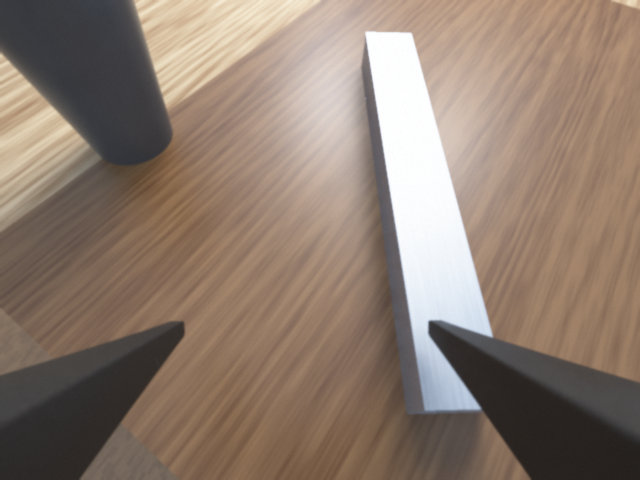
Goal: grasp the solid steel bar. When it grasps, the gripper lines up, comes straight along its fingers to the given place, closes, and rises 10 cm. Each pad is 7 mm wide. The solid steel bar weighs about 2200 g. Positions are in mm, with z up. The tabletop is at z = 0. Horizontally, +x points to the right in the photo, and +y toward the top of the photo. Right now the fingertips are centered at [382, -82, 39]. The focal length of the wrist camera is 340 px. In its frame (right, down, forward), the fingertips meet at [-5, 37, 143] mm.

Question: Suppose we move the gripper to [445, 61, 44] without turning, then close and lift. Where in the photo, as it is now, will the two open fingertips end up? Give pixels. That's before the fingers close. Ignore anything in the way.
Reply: [331, 95] and [494, 98]

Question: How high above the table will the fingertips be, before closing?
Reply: 44 mm

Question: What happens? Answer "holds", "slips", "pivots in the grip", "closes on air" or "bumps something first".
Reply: closes on air

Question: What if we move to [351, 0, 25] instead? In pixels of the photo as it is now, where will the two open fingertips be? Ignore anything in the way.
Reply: [164, 191] and [343, 193]

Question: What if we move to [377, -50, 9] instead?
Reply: [204, 284] and [392, 284]
